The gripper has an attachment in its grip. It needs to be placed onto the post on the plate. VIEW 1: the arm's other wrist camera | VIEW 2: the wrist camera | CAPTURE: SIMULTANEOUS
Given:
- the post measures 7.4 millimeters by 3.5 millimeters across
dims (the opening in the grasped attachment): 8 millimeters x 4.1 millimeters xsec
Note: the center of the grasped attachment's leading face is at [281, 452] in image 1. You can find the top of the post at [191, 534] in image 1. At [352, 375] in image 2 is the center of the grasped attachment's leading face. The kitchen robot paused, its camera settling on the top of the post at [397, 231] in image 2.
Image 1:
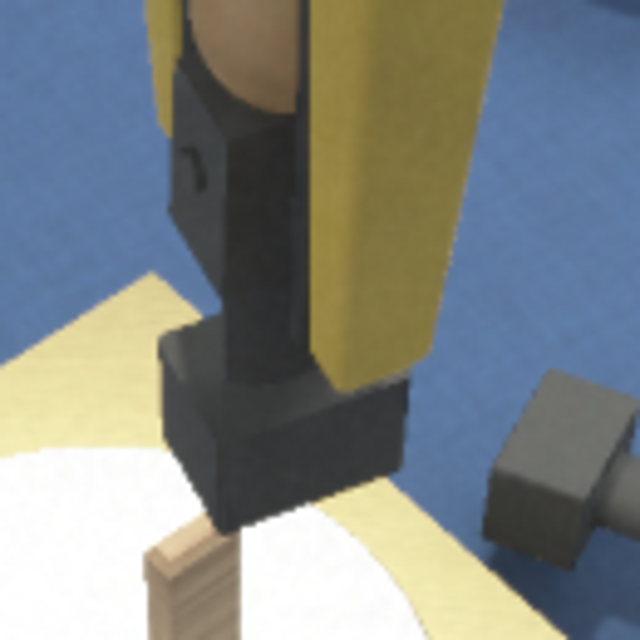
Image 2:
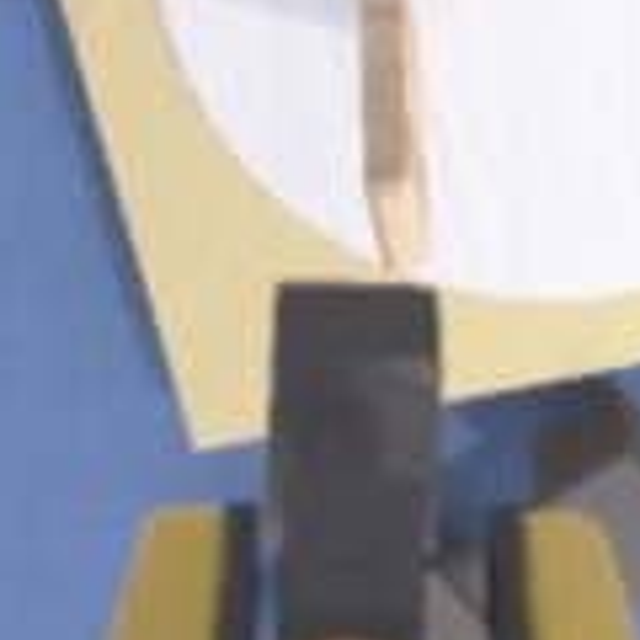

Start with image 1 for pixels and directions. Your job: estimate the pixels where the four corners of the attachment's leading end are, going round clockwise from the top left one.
[158, 433], [340, 367], [406, 472], [219, 541]
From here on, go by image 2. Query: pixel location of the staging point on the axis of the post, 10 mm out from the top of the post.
[399, 302]
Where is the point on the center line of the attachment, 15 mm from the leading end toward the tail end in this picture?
[352, 500]
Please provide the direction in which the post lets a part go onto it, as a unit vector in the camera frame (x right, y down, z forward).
[0.02, -0.38, 0.92]
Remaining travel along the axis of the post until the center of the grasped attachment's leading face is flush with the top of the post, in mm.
9.4 mm
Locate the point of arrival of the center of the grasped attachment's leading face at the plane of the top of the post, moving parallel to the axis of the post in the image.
[352, 307]
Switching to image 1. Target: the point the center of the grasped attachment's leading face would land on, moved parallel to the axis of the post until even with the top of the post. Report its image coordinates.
[279, 533]
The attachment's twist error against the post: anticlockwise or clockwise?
The twist error is clockwise.
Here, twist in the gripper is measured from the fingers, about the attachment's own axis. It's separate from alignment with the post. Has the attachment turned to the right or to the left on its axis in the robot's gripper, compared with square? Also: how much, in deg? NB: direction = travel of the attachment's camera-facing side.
Left, 1.6 degrees
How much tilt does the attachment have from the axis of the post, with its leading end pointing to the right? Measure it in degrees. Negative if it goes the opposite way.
-0.2
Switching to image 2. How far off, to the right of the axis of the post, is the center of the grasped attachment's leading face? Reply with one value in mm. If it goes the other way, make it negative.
-3.3
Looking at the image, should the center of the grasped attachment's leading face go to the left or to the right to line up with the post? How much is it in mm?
Right, 3.3 mm
